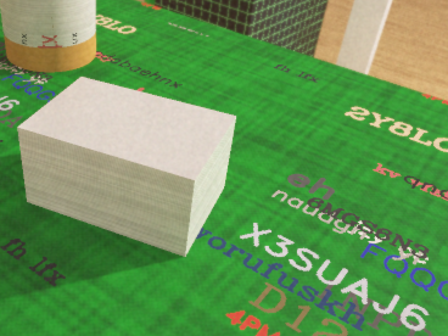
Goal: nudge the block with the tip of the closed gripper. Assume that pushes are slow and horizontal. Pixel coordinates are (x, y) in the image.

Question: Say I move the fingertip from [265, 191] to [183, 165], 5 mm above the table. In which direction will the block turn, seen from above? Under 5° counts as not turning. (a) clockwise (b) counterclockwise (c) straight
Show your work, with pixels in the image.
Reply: In the image, it goes mostly left.
The center of mass is at [129, 159]. Projected to the push's height, it's at [128, 184].
The push's line passes above the center of mass.
Pushing left, above the center of mass, turns it counterclockwise.
Answer: b
